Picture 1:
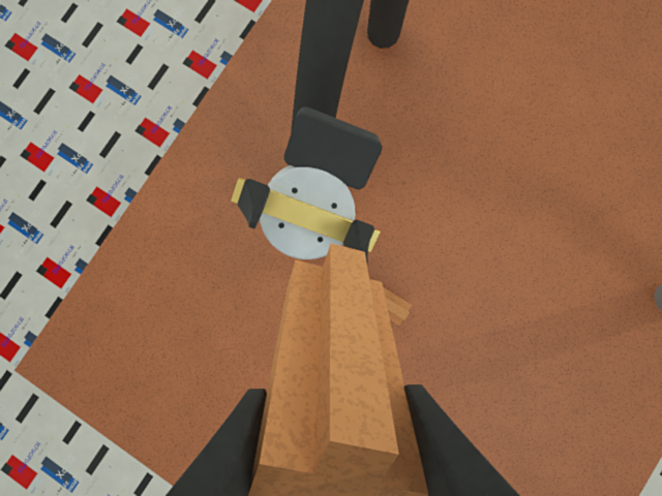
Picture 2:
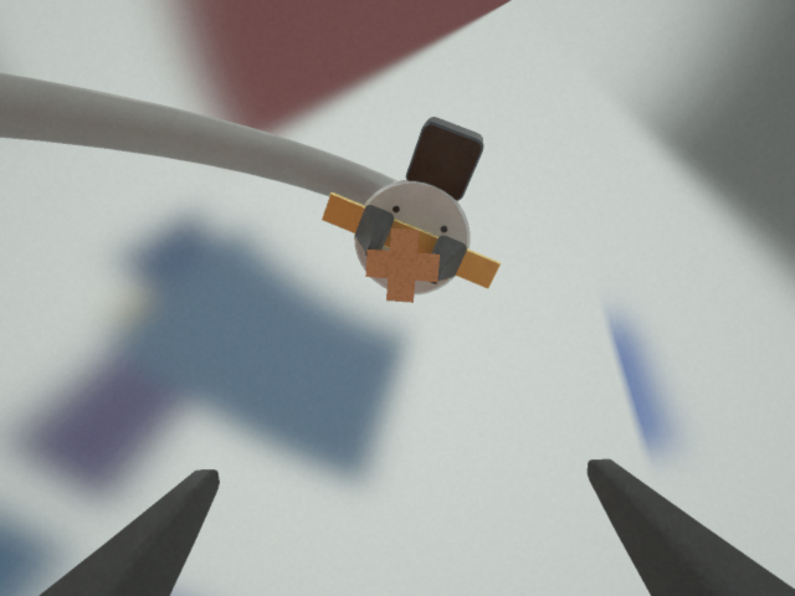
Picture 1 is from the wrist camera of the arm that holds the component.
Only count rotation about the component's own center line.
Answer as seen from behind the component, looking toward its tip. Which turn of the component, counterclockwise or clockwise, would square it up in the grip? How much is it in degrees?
counterclockwise, 18.3 degrees

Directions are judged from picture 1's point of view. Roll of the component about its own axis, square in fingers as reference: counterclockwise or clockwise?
clockwise
